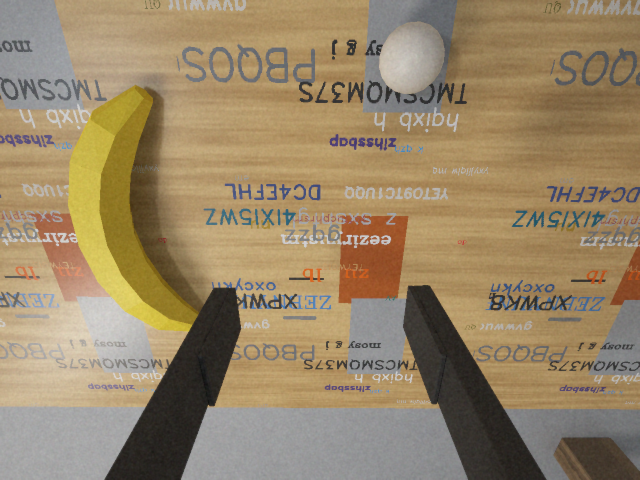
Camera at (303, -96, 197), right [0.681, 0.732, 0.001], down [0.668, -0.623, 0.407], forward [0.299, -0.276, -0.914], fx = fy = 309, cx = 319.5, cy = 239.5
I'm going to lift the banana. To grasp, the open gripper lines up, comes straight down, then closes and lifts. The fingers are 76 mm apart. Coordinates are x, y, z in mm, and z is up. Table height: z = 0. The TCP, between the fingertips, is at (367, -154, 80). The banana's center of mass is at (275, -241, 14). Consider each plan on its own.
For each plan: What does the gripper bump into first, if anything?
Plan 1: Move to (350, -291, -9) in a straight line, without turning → The banana
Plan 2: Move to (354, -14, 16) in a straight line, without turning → The ball
